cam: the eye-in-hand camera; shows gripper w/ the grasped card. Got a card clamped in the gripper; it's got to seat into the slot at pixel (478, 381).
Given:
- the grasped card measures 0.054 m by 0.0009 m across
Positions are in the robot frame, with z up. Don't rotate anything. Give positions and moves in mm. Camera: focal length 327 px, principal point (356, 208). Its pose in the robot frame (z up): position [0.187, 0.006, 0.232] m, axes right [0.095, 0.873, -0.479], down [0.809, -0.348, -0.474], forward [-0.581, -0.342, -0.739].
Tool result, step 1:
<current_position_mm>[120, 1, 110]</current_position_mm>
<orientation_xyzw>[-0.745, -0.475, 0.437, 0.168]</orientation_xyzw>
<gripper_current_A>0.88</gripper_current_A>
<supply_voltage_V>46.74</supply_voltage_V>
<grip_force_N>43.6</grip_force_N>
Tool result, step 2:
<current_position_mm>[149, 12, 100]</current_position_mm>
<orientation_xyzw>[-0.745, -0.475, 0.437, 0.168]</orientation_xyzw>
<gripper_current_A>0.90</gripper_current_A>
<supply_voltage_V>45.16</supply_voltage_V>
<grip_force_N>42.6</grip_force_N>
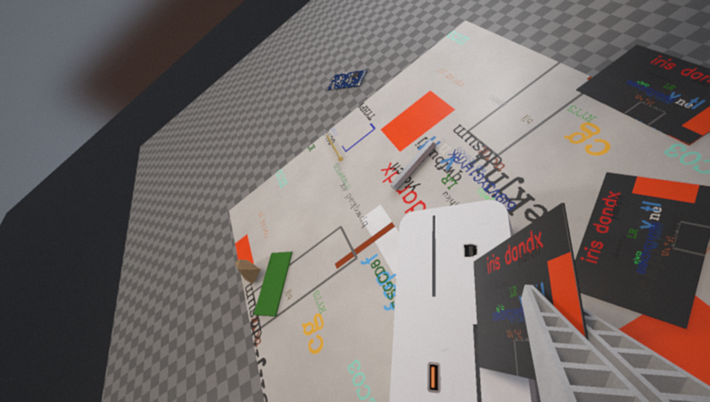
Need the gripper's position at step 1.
[120, 1, 110]
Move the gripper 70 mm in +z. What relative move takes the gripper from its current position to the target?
[0, 0, 70]
